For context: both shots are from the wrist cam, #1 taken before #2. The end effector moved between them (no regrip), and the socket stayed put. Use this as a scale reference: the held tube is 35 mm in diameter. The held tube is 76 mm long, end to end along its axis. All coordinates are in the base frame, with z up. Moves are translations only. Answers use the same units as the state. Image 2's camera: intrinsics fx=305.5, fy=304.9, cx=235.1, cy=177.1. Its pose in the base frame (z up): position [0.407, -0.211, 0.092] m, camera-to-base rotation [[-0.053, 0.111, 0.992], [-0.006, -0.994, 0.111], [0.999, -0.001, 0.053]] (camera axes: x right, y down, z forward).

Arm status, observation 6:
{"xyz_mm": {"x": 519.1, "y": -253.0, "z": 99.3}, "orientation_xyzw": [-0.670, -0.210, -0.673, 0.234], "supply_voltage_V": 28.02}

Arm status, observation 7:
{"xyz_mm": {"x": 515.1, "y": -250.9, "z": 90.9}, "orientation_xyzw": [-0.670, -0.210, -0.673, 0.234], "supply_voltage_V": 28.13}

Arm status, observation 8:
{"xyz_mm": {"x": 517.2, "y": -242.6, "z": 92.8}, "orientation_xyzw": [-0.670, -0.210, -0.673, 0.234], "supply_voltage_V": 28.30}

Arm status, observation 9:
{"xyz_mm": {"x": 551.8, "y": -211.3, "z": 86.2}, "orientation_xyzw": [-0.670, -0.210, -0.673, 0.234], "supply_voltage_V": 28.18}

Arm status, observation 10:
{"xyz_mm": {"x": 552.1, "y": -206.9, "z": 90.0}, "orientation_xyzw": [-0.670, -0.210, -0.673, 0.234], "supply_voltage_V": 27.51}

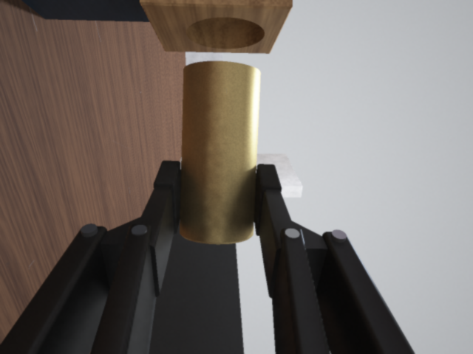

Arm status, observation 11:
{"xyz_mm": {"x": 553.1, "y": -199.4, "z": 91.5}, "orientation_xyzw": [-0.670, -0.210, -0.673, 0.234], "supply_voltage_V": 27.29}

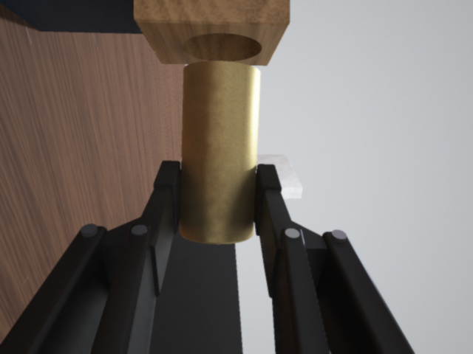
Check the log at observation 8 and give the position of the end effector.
{"x": 517.2, "y": -242.6, "z": 92.8}
